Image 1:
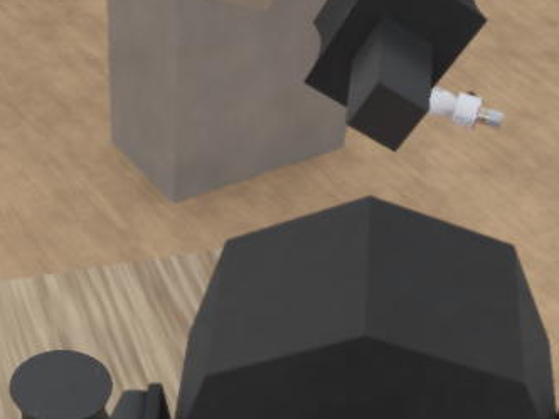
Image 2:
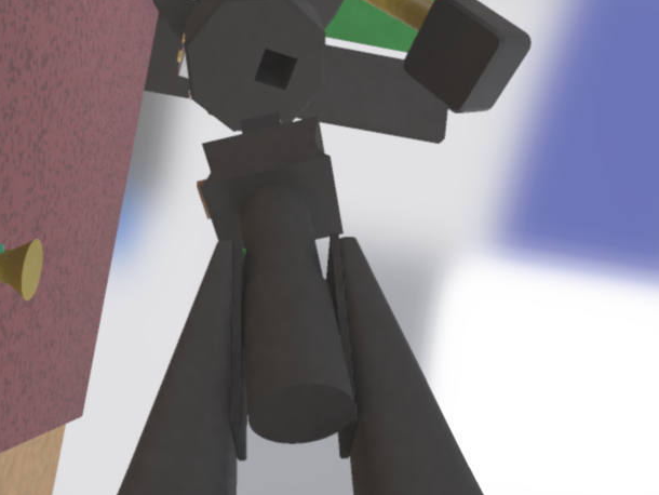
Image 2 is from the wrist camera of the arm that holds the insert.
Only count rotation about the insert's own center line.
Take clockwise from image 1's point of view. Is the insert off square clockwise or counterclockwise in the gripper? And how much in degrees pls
clockwise, 11 degrees
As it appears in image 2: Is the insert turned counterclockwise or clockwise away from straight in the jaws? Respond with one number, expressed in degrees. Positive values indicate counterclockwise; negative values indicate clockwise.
11
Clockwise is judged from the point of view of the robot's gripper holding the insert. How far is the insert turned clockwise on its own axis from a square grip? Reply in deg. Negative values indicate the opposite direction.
-11
